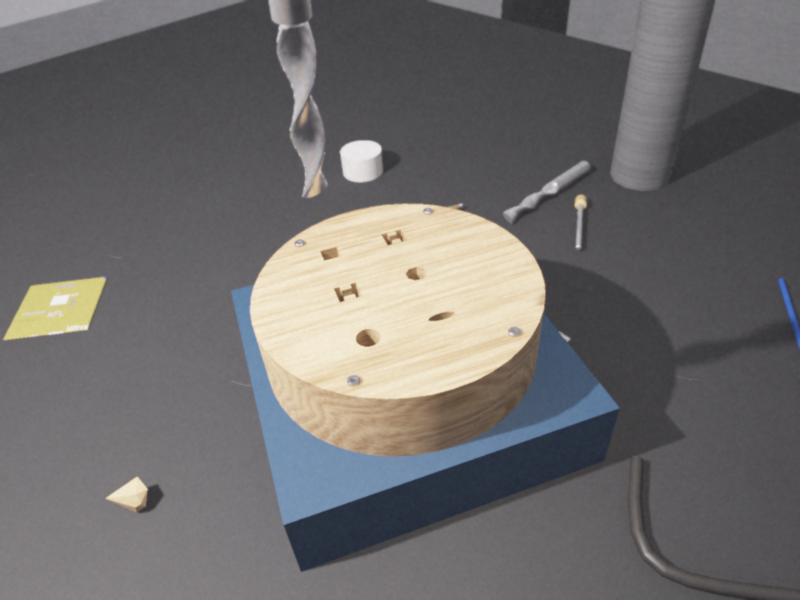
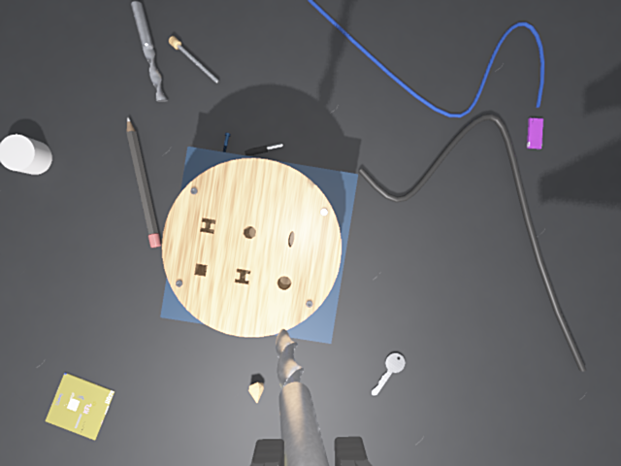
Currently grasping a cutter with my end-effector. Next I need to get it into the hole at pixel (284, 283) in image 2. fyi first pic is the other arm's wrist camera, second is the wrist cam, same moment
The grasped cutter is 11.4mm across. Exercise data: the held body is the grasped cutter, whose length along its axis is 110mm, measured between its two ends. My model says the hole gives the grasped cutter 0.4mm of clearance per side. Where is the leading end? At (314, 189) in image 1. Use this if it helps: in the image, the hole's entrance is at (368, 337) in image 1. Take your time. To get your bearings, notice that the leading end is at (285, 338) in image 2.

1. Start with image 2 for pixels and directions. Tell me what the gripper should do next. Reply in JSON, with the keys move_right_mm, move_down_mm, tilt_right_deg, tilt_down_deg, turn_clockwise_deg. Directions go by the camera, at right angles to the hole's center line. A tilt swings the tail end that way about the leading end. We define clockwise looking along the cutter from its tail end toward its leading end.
{"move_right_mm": -6.9, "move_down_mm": -15.4, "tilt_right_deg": -7, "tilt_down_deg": 0, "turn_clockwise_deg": 0}
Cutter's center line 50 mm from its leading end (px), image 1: (297, 56)
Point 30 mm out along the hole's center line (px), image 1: (361, 289)
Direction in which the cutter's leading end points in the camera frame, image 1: [0.00, 0.67, 0.74]
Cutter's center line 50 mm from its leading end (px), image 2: (292, 382)
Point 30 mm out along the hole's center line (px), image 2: (281, 289)
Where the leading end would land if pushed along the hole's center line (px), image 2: (292, 301)
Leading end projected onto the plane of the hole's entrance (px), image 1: (344, 359)
